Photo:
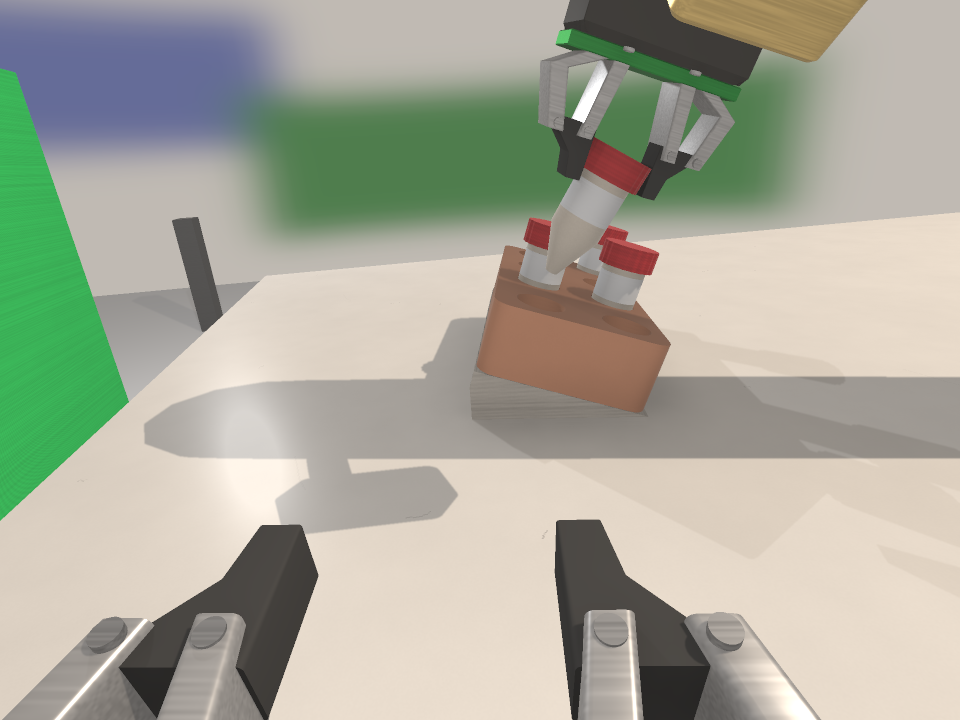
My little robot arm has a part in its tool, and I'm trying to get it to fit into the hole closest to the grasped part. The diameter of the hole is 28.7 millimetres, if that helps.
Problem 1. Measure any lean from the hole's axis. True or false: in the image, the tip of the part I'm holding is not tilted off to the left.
False

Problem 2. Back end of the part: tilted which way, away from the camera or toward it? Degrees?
Toward the camera, 4°

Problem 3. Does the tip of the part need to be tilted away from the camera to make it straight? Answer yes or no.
no

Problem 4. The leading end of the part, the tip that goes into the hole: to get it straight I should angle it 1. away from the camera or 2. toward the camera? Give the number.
2
